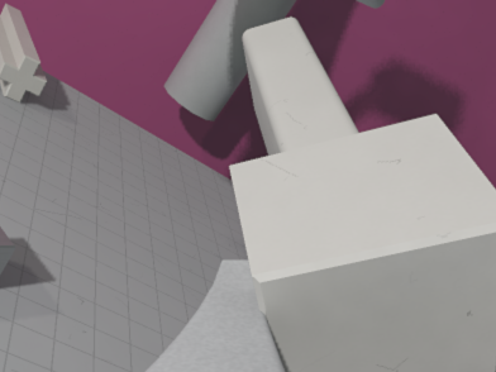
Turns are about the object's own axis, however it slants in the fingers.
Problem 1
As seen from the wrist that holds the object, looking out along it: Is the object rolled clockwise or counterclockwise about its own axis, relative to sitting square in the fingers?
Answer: Counterclockwise
